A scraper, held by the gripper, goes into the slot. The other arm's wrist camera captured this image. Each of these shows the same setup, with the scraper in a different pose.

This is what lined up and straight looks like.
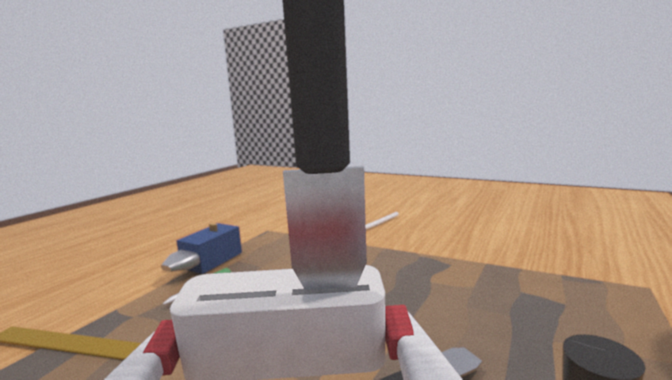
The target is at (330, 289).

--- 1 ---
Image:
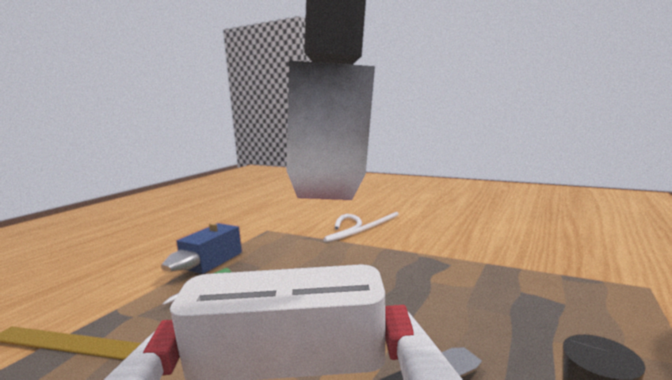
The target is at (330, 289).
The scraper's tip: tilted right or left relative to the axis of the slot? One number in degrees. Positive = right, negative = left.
-6.2

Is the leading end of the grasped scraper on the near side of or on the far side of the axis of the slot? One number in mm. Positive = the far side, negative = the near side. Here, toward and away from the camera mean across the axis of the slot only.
2.5

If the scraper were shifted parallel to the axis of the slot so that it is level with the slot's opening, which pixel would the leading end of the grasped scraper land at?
(330, 285)

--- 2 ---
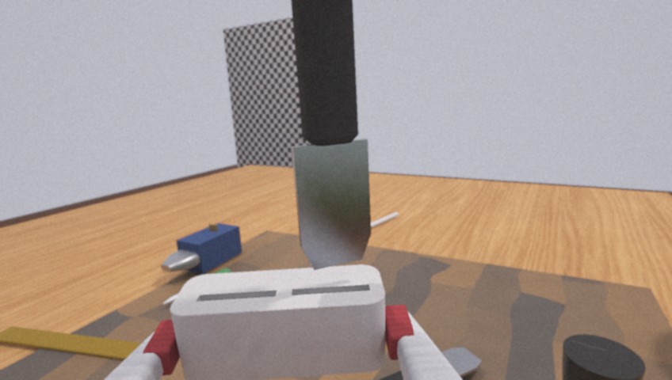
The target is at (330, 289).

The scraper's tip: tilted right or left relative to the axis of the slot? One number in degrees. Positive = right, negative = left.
0.5

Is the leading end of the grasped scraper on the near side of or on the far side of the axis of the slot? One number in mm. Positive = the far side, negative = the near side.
2.6

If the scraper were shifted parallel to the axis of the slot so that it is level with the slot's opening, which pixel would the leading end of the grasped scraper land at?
(339, 284)

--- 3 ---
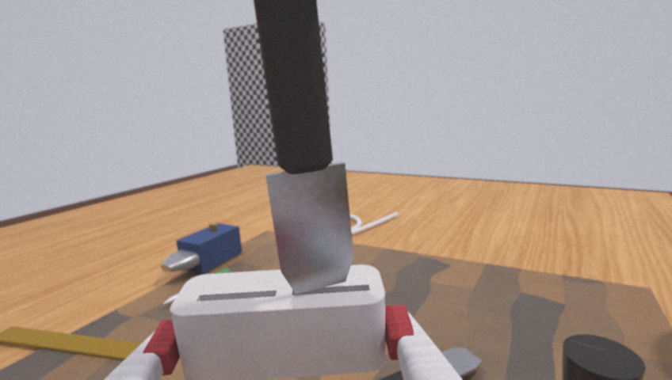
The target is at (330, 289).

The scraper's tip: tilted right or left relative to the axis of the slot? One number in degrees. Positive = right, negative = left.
2.8

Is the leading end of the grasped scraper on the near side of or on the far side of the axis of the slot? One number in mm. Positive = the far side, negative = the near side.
0.3

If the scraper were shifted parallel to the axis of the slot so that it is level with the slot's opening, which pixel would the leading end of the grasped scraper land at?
(320, 289)

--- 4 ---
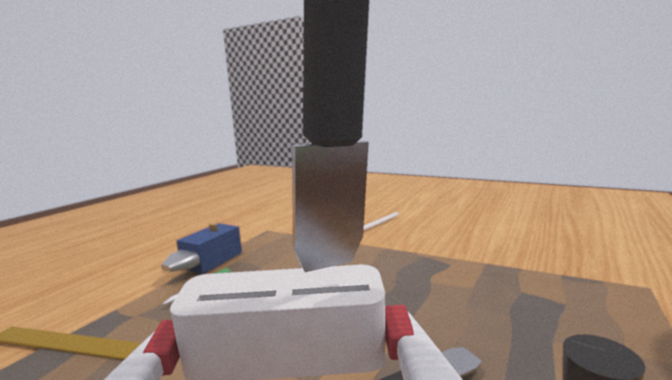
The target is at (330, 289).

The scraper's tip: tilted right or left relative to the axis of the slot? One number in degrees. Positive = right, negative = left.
-4.7

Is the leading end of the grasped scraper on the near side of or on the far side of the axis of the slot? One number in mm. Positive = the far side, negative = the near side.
0.3

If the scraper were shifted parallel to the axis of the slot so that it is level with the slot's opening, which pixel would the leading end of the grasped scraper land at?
(329, 289)

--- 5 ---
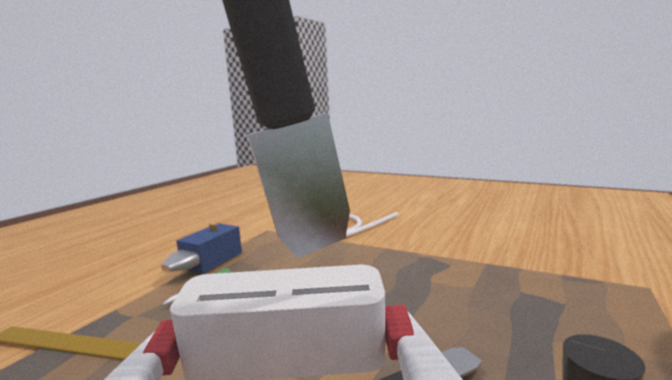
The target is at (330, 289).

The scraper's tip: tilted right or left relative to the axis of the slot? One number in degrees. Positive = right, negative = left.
10.0

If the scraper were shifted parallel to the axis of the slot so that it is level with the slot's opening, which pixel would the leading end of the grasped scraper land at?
(324, 290)

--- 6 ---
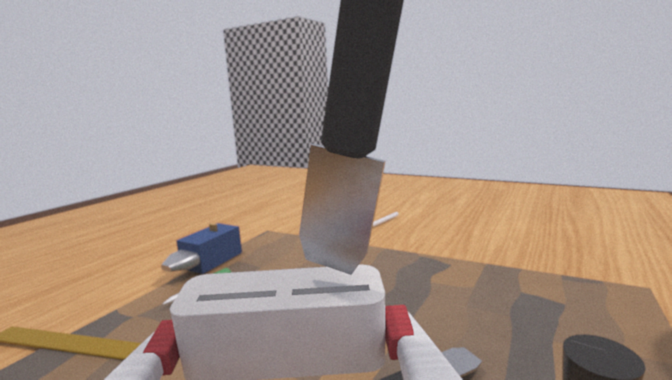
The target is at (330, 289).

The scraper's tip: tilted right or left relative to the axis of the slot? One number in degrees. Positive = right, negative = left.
-11.2

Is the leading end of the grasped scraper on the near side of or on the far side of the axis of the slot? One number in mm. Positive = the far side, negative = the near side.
5.6

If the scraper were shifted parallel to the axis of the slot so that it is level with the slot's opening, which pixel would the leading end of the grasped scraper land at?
(329, 280)

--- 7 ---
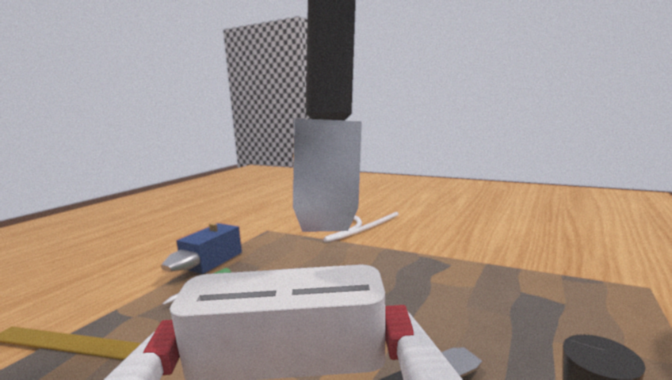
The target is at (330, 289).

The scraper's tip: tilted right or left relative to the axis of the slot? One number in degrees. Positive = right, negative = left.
-4.9

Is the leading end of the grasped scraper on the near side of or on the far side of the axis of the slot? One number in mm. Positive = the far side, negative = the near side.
17.4

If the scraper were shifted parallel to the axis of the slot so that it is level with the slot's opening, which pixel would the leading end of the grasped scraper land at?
(327, 261)
